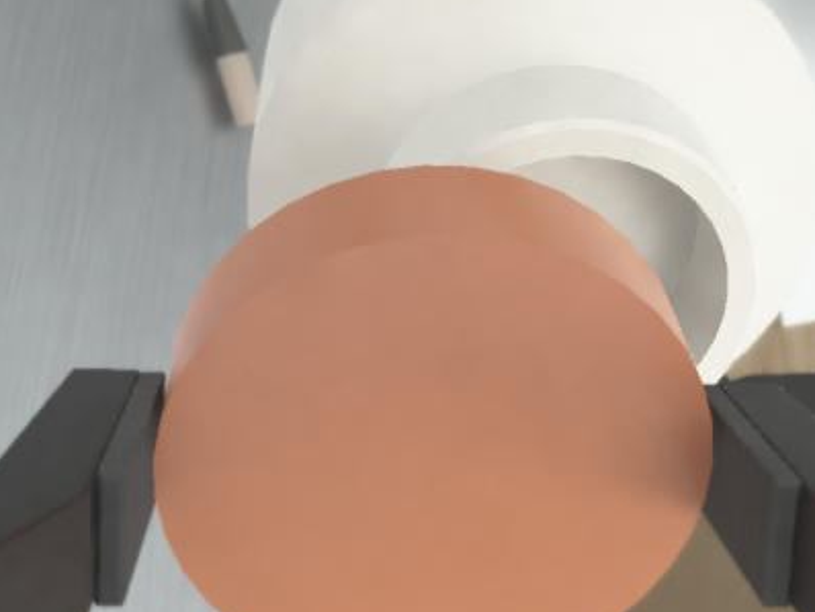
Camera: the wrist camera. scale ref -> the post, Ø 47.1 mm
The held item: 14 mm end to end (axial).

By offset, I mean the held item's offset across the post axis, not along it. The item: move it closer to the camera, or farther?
Farther
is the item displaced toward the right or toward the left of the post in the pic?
toward the left
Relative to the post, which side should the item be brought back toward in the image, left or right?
Right
